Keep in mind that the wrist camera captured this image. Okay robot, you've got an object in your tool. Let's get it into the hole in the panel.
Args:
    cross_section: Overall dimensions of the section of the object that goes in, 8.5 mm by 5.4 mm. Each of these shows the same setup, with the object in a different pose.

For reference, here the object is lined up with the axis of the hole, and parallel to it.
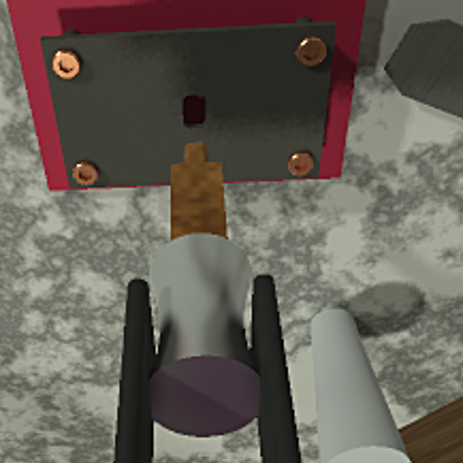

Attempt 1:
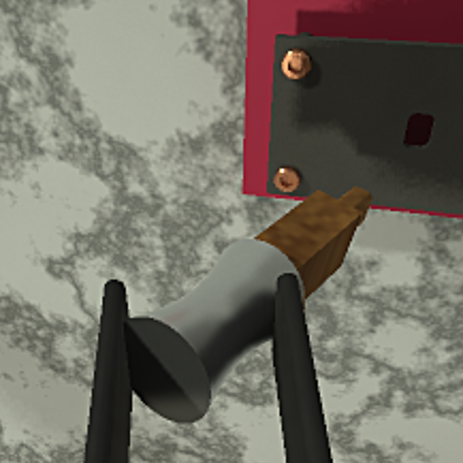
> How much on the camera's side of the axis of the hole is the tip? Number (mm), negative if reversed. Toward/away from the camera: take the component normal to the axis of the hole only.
-6.4

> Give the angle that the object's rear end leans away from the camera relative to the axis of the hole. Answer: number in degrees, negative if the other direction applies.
-6.4

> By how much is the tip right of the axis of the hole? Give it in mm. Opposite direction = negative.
-11.7

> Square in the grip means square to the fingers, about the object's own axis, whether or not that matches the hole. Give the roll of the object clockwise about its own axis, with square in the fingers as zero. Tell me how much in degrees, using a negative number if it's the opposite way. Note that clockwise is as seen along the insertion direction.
13.6
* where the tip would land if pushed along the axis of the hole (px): (366, 154)
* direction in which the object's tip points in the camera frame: [0.61, -0.49, 0.62]

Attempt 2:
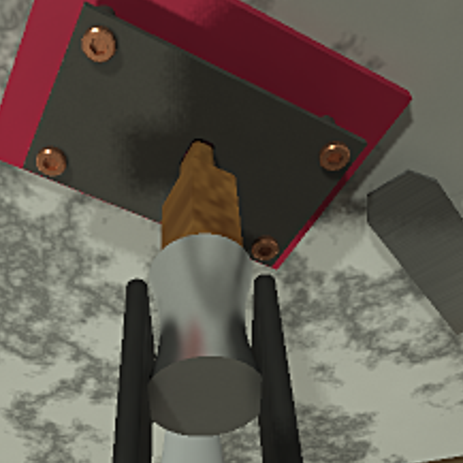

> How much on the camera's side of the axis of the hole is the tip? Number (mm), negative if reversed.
0.2

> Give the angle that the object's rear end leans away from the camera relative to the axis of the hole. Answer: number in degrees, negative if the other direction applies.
-0.1

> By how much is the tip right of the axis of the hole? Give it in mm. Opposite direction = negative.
-0.2

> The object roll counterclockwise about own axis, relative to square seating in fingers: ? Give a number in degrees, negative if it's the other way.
-29.2
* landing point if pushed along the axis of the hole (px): (196, 155)
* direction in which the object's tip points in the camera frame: [0.00, -0.71, 0.70]

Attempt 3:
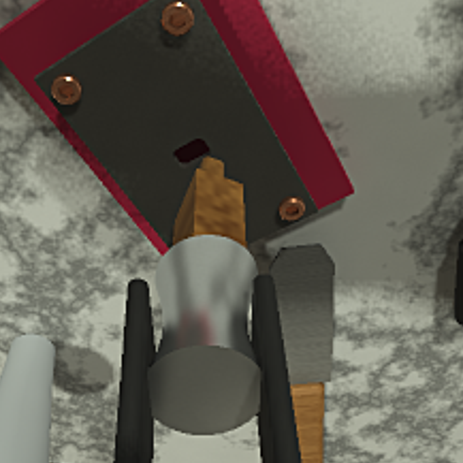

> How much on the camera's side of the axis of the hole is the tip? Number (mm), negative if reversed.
2.3

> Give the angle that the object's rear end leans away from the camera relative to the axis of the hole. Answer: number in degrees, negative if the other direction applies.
-4.6

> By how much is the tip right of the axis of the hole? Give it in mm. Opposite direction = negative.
3.9

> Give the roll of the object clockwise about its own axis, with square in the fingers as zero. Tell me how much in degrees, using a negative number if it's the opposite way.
22.4
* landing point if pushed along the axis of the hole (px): (206, 144)
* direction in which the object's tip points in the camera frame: [0.05, -0.66, 0.75]

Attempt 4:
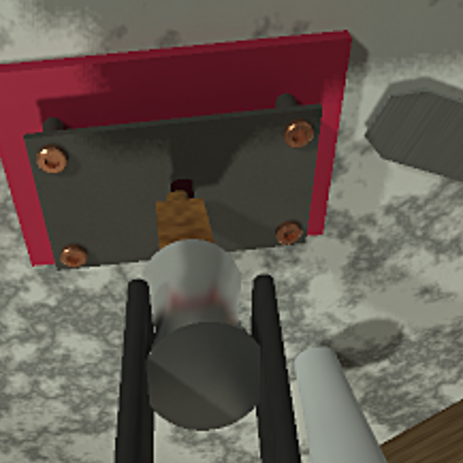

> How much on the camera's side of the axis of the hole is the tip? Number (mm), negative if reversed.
1.7

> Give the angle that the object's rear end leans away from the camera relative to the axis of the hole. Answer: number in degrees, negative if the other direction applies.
-16.3

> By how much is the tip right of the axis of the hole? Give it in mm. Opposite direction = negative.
-1.8

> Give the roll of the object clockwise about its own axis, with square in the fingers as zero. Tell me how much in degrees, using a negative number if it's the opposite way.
-1.3
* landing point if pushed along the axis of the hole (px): (174, 190)
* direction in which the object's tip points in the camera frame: [-0.06, -0.52, 0.85]

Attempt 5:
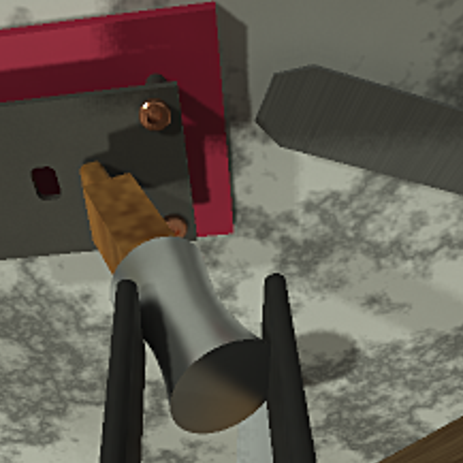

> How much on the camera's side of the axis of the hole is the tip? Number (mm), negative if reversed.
5.7

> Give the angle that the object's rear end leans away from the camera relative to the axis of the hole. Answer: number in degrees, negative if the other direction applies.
-9.6

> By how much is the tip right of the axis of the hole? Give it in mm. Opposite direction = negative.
10.1

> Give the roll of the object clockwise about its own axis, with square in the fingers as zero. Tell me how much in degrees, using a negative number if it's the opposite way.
-1.4
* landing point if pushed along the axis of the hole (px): (93, 174)
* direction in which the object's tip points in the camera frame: [-0.39, -0.62, 0.68]

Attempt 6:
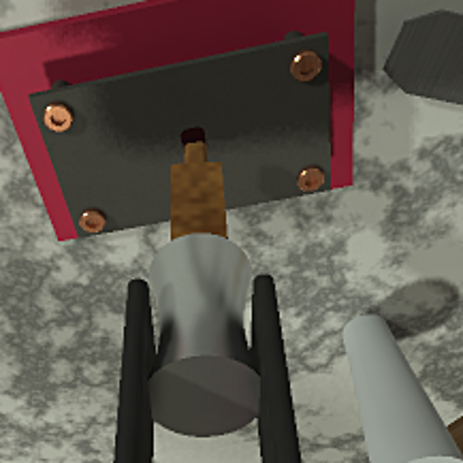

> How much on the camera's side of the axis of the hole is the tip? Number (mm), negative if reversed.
3.2

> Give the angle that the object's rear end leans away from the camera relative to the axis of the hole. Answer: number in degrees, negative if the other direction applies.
0.4

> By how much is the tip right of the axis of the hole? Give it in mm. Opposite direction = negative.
-0.2

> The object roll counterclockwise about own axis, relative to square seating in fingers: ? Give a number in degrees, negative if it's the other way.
0.0
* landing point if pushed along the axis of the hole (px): (191, 133)
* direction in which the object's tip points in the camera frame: [0.00, -0.71, 0.70]
